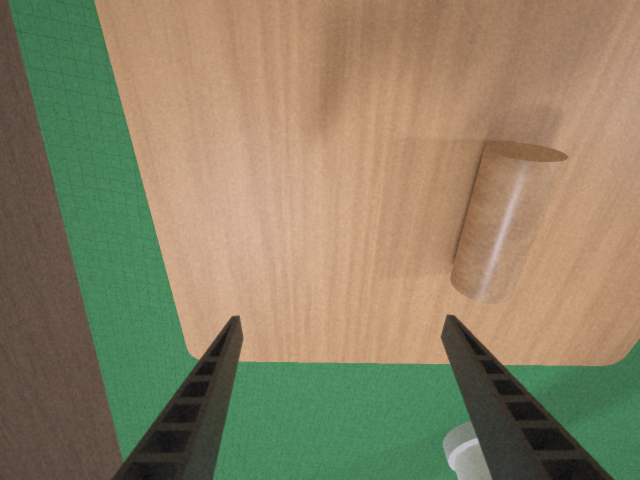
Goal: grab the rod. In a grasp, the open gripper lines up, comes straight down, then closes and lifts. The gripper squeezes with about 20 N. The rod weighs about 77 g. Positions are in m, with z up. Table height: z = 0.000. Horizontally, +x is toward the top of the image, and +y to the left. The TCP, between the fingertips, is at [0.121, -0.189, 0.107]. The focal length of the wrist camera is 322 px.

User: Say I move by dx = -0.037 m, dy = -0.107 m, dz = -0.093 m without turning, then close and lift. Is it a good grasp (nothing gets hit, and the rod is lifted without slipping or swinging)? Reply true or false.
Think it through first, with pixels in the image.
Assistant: Open fingertips: [423, 267] and [538, 266]
Their height above the table: 0.014 m
Way in: clear.
The fingers overlap it by 0.028 m from their tips.
Width at the pads: 0.041 m
Once gripped, the pads press on it head-on.
Weight: about 77 g
Center of mass: [500, 225], 0.037 m horizontally from the middle of where it's gripped
The pads can hold that.
Answer: true
